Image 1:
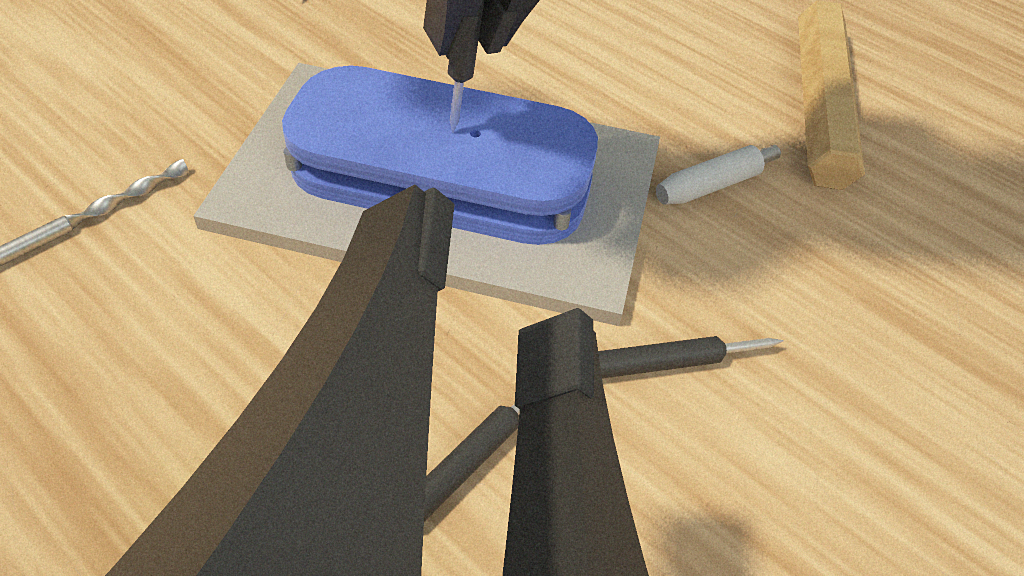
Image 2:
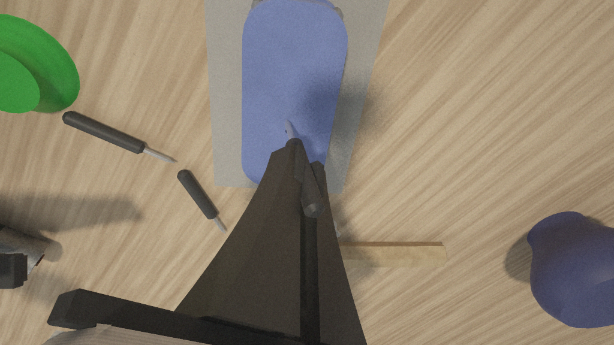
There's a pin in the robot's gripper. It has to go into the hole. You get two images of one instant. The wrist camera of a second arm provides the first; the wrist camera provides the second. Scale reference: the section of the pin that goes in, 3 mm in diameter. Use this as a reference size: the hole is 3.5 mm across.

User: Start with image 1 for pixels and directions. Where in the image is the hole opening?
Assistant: (475, 133)

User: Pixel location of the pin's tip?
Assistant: (452, 132)

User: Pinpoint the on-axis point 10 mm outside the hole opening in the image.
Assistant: (476, 109)

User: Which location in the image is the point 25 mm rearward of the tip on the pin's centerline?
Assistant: (462, 62)

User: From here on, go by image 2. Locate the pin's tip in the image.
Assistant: (286, 119)

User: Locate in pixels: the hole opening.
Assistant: (288, 131)

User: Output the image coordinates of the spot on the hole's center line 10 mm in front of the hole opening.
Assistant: (288, 141)

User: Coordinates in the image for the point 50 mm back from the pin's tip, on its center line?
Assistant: (308, 189)

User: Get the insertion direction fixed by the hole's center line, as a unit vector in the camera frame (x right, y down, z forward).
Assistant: [-0.04, -0.61, 0.79]

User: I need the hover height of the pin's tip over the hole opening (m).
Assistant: 0.000 m

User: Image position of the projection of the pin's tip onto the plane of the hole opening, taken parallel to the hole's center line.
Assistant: (286, 118)

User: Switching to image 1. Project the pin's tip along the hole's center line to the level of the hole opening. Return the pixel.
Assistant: (452, 133)

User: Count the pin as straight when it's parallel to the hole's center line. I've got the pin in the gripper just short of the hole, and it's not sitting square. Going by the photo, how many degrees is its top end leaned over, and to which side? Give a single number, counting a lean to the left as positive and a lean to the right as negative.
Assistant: -6°

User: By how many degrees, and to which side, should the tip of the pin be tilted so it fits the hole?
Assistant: 6° to the right

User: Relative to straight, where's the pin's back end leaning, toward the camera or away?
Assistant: It's leaning away from the camera.

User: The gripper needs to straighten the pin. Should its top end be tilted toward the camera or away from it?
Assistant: toward
